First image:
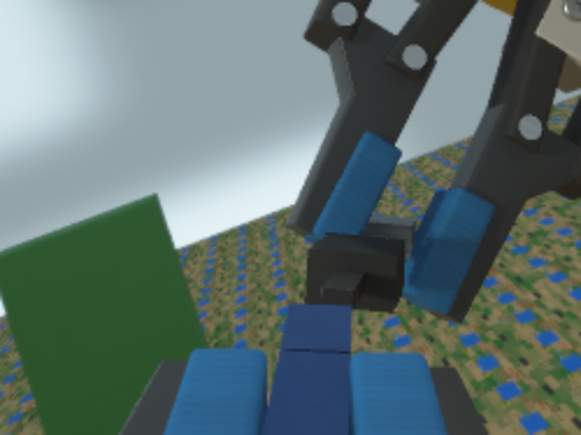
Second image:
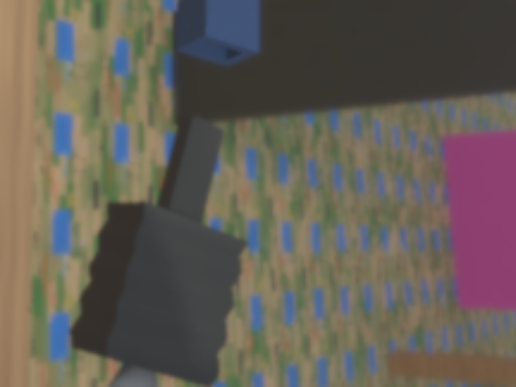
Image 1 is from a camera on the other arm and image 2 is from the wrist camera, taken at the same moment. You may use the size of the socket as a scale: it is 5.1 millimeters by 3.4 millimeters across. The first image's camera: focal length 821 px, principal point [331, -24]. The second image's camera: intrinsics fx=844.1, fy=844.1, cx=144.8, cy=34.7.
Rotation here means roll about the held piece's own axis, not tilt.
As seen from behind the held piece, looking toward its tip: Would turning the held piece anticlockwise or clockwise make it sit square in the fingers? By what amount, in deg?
Anticlockwise, 29°
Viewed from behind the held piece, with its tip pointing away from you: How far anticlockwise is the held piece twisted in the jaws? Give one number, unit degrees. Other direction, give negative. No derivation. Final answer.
-29
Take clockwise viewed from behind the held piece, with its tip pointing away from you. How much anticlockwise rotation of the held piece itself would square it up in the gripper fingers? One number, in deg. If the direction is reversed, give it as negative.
29
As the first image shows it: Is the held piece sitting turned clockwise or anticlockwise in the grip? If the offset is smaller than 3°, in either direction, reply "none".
Anticlockwise
